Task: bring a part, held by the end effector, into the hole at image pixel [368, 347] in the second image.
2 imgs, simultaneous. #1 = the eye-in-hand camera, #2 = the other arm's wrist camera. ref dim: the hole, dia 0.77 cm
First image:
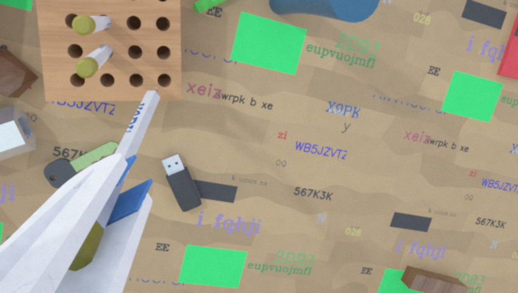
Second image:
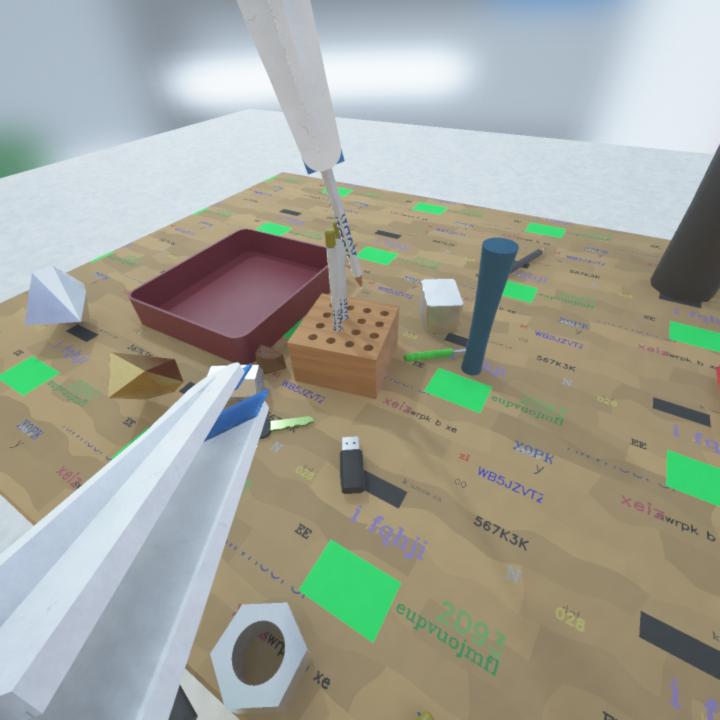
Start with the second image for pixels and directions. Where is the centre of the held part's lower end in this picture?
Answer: (362,289)
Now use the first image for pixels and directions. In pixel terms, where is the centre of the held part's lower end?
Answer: (156,88)
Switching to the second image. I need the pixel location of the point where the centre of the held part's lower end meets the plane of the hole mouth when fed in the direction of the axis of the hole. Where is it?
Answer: (363,344)
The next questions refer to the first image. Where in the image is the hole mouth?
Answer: (164,80)
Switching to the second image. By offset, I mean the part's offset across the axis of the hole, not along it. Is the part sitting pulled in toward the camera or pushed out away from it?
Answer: Pushed out away from the camera, 4.6 mm.
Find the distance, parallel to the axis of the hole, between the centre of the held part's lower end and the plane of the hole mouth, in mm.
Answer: 49.2 mm
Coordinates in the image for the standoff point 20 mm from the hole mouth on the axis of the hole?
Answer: (368,327)
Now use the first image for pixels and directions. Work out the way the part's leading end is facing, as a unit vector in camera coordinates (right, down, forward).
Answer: [-0.05, -0.44, 0.90]
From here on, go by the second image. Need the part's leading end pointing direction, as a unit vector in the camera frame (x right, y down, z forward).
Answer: [0.24, 0.63, 0.74]
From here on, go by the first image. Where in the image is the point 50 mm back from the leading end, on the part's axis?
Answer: (135,132)
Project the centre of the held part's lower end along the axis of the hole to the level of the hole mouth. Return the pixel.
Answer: (155,74)
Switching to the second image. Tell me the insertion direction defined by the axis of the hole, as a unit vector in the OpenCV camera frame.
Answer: [0.03, 0.73, 0.68]
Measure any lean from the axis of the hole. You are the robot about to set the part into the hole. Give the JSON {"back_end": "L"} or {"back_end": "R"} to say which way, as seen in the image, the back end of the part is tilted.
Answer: {"back_end": "L"}
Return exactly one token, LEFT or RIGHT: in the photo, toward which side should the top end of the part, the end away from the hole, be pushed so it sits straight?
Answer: RIGHT
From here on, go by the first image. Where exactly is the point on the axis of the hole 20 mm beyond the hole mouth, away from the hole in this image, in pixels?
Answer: (165,85)
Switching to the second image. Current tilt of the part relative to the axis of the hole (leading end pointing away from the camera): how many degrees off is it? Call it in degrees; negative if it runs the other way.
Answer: 7
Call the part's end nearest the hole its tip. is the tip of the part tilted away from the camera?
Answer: yes
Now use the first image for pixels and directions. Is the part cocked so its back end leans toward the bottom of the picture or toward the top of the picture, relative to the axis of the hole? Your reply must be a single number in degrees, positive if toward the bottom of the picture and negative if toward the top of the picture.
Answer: 10
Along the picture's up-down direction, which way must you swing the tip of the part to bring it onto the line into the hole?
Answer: Downward
